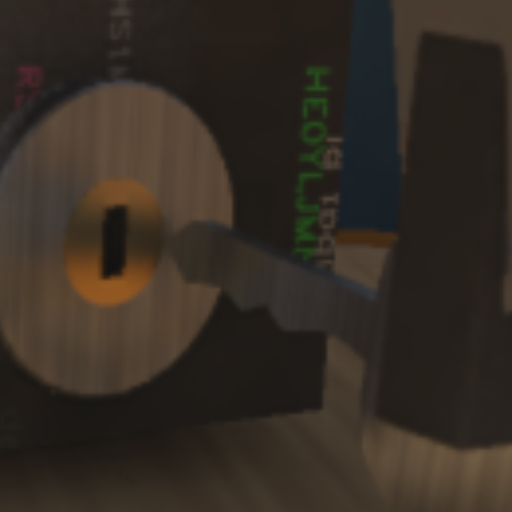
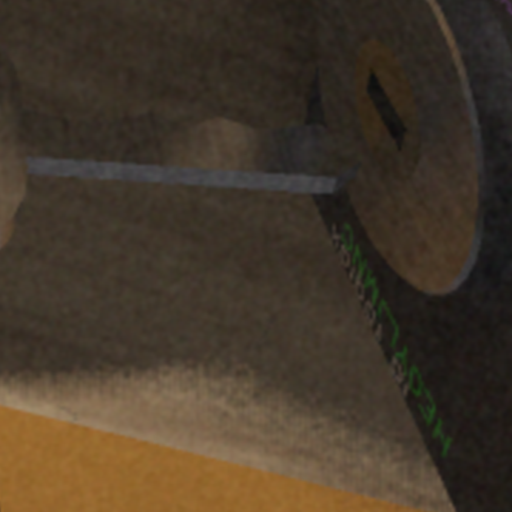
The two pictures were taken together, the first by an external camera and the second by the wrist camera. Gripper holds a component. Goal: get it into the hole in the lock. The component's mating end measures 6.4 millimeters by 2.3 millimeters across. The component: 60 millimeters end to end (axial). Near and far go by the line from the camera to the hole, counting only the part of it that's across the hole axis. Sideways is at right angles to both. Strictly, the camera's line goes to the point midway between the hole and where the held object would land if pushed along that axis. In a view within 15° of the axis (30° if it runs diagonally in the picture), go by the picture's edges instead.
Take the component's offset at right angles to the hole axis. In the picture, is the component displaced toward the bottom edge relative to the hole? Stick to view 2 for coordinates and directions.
Yes
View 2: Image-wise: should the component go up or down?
Up
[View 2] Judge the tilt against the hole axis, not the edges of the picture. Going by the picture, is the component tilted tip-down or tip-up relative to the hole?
tip-down
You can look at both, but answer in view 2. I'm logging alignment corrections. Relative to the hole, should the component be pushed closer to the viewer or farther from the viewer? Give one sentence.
It should be pushed closer to the viewer.
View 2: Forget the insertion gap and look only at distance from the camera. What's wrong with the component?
Too far from the camera.
